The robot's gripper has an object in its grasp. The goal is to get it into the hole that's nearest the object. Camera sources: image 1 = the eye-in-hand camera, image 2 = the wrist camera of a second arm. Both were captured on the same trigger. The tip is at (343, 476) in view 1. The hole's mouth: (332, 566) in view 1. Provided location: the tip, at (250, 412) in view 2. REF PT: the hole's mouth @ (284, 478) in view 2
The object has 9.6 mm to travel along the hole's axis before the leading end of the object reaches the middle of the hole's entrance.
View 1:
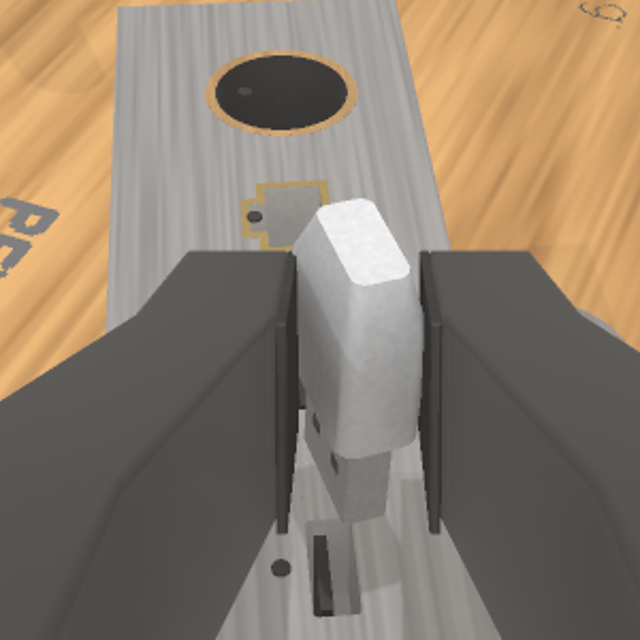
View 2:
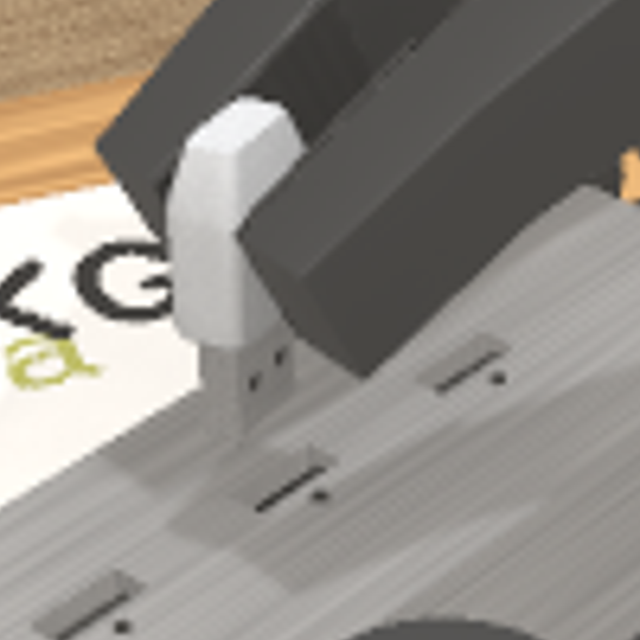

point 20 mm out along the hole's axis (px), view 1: (334, 426)
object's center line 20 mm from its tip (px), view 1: (355, 334)
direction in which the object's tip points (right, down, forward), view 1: [-0.06, 0.80, 0.59]
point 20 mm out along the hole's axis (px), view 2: (276, 318)
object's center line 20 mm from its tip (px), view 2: (241, 237)
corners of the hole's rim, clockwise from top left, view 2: (227, 495), (308, 443), (341, 461), (260, 514)
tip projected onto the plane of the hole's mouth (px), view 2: (255, 487)
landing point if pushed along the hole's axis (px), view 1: (342, 540)
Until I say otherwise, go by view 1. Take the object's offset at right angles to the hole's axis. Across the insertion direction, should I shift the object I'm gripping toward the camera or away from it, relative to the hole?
I should shift it toward the camera.
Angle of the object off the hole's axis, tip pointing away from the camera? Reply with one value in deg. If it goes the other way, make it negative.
3
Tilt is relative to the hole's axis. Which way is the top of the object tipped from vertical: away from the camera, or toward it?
toward
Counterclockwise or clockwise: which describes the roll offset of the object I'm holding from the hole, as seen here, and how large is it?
Counterclockwise, 15°.
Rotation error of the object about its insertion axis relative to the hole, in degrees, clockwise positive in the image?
-15
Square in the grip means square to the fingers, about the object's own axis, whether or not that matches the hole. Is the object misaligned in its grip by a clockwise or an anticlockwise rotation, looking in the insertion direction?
Anticlockwise
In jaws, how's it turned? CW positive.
-21°
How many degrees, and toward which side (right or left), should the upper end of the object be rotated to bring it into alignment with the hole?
2° to the left
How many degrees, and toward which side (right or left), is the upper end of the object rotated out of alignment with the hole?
2° to the right
